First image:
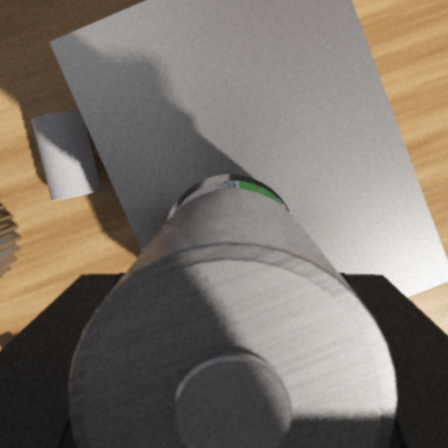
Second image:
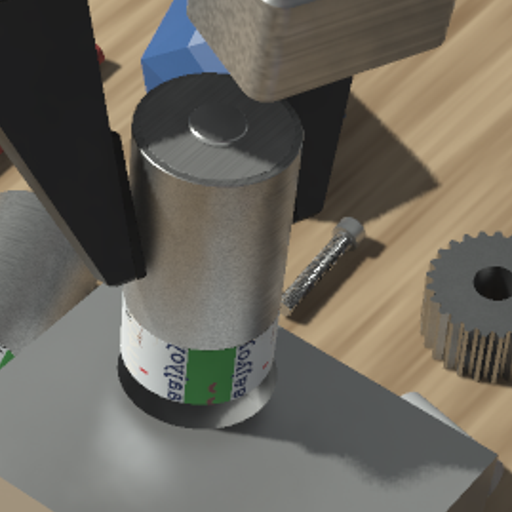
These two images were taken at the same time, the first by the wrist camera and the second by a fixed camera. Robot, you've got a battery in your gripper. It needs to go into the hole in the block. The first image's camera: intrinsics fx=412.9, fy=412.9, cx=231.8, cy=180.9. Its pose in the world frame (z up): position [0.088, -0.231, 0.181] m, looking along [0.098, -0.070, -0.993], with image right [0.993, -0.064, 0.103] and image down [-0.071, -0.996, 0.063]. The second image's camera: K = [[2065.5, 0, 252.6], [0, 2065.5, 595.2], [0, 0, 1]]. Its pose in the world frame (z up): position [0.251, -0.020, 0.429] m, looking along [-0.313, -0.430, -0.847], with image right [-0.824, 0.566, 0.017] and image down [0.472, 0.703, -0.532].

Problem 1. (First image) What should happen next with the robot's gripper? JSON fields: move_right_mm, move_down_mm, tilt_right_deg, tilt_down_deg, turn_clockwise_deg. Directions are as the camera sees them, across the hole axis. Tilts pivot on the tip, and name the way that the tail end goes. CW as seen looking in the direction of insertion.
{"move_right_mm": -0.5, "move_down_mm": 0.0, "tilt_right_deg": 0, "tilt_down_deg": 0, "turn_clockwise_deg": 0}
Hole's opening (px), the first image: (230, 240)
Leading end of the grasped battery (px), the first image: (232, 247)
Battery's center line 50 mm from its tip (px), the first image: (232, 349)
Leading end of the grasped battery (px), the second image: (197, 348)
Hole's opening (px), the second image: (197, 369)
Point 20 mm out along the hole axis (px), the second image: (203, 303)
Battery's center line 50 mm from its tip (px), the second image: (213, 170)
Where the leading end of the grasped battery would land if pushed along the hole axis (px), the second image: (195, 370)
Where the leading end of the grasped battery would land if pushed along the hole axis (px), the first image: (232, 240)
